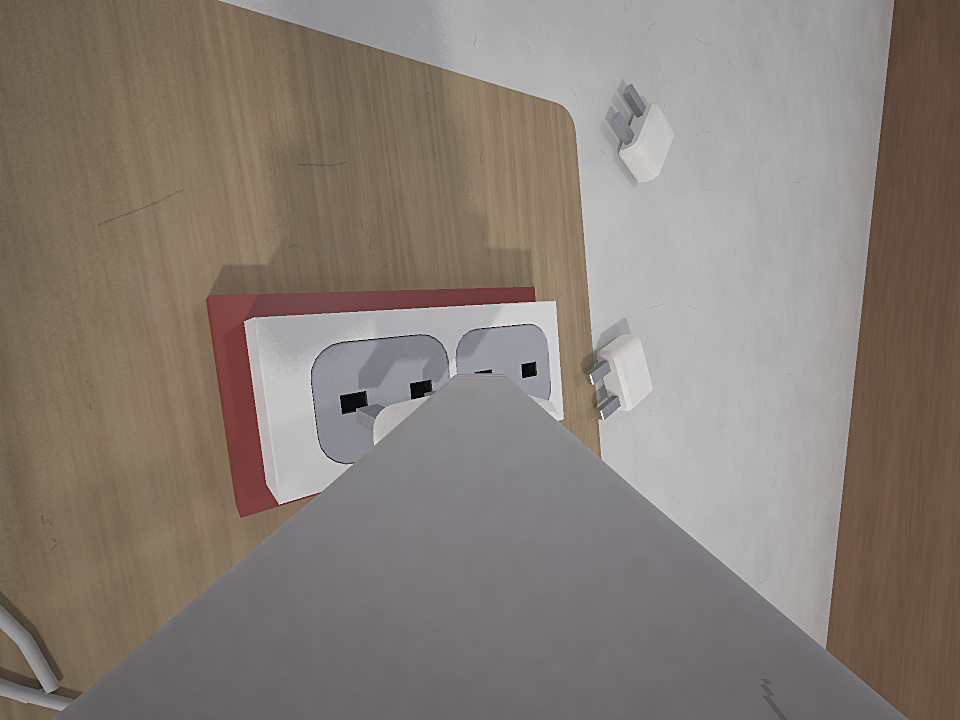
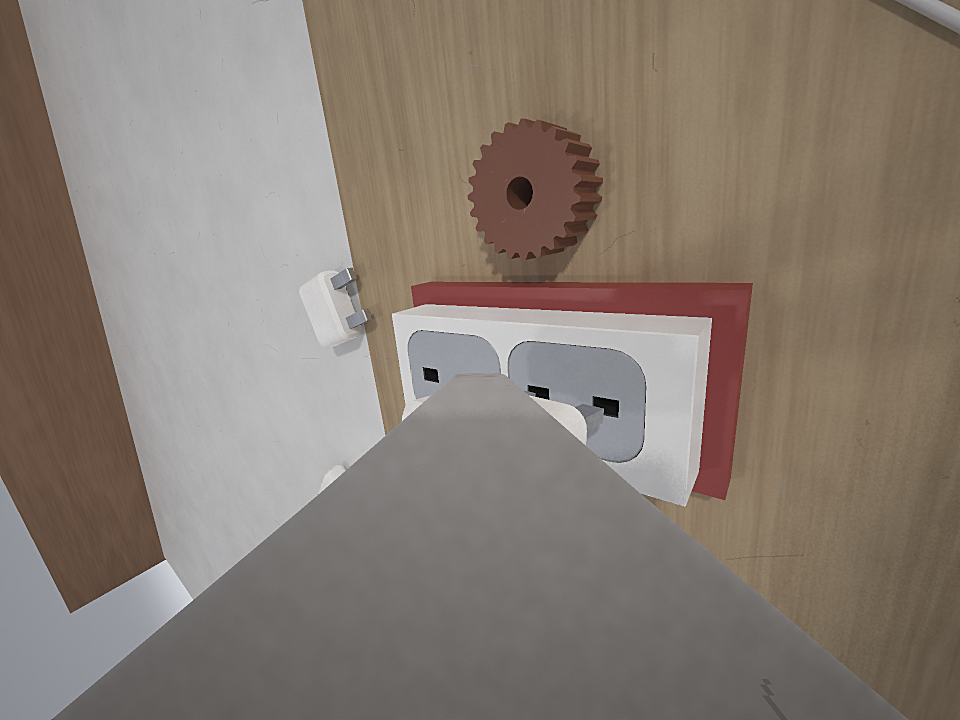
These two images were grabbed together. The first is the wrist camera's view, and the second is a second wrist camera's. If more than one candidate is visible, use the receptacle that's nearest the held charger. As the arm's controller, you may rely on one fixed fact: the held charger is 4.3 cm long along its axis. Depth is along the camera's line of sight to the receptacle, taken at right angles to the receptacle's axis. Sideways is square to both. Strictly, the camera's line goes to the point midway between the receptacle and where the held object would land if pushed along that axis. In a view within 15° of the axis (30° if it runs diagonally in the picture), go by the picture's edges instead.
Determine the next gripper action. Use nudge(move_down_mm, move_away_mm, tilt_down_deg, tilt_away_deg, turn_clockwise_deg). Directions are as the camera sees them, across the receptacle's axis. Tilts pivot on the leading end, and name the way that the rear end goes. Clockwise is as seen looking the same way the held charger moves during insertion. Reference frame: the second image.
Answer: nudge(1.2, 1.3, 10, 1, 0)
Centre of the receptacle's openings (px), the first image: (389, 395)
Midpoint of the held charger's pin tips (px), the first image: (401, 404)
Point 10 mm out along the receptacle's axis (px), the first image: (404, 399)
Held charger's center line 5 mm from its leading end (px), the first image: (410, 408)
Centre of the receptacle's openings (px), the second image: (570, 400)
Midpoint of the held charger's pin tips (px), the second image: (558, 404)
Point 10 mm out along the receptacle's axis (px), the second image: (555, 413)
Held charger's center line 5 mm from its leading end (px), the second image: (549, 408)
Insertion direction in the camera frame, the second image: [0.59, -0.29, 0.75]
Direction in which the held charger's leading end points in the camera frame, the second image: [0.67, -0.15, 0.72]
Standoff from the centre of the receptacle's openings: 7.7 mm
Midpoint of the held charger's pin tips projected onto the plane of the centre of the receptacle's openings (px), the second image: (570, 395)
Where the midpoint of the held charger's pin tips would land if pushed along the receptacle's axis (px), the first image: (390, 401)
